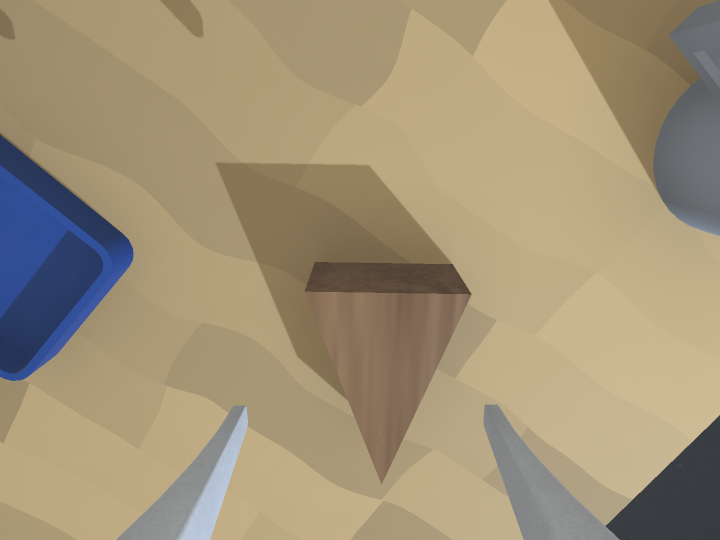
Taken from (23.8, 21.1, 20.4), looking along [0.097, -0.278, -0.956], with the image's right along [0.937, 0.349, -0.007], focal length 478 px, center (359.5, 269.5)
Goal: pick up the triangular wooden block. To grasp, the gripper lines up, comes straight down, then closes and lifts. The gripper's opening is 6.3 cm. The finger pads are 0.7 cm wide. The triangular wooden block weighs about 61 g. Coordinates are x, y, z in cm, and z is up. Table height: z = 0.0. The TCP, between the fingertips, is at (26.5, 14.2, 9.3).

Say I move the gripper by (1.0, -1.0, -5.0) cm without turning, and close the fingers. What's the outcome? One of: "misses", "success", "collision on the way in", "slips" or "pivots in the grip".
misses

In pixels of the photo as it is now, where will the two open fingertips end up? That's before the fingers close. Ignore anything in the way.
(297, 367) and (465, 366)

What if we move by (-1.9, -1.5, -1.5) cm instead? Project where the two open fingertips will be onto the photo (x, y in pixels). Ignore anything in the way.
(183, 407) and (392, 406)
